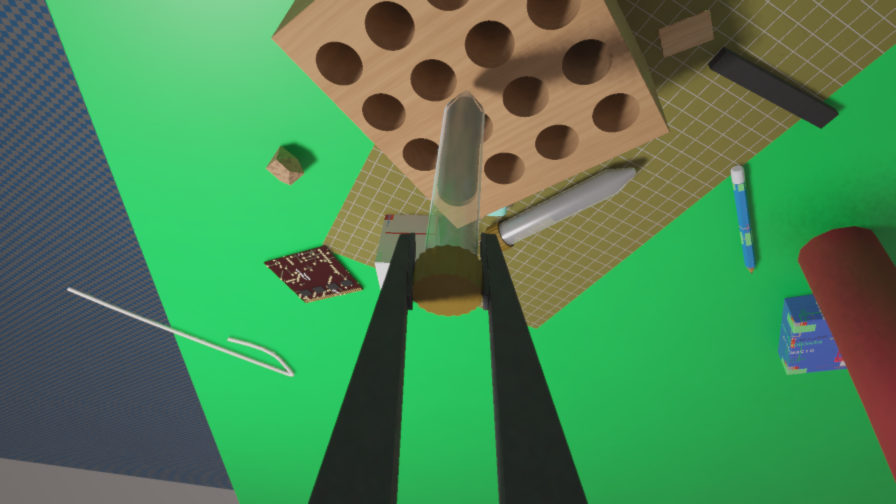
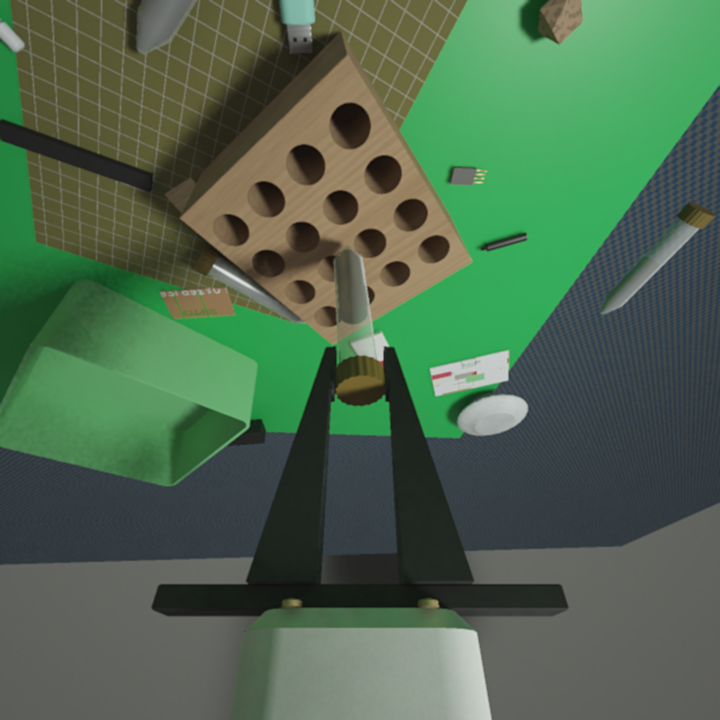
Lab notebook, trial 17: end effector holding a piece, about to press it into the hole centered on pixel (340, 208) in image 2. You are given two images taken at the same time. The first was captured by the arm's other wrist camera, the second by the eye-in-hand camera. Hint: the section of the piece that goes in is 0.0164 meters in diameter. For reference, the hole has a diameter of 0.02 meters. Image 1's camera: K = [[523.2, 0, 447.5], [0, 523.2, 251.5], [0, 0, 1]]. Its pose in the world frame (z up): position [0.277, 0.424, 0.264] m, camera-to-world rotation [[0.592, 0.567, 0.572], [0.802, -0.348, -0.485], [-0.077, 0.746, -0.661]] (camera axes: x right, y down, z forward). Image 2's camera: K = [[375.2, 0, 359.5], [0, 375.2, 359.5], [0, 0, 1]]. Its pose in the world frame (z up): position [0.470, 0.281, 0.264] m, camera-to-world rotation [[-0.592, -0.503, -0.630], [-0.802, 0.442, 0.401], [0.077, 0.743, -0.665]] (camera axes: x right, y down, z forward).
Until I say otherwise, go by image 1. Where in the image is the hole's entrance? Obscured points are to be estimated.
(471, 127)
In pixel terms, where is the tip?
(466, 94)
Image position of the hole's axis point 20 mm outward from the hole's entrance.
(469, 155)
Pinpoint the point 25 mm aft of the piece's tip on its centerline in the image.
(462, 129)
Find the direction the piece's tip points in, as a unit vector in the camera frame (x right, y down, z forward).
[0.08, -0.75, 0.66]
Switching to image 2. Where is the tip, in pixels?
(346, 248)
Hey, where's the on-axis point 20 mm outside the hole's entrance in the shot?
(342, 226)
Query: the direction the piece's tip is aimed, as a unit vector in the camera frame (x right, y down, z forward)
[-0.08, -0.74, 0.67]
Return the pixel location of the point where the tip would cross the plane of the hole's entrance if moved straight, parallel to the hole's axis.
(346, 242)
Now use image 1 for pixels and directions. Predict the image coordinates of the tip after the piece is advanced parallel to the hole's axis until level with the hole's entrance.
(467, 86)
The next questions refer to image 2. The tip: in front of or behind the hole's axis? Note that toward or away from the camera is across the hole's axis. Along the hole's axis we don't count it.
Behind
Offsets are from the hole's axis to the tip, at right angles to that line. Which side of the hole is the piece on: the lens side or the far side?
the far side
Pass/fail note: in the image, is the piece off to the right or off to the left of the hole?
Off to the right
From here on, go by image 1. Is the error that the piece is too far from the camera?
No
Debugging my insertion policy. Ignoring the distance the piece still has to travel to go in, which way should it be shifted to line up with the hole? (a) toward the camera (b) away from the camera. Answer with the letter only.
b
